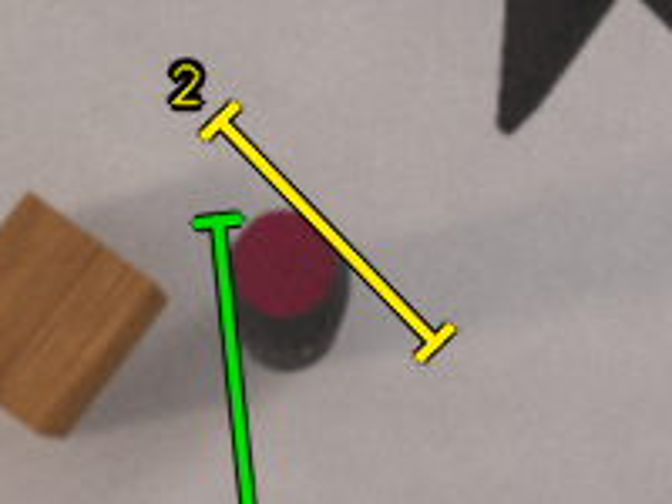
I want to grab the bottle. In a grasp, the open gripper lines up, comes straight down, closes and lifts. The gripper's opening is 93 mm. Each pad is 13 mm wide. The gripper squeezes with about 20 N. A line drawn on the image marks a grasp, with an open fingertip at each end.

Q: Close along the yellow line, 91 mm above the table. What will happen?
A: It slips out as the fingers close.
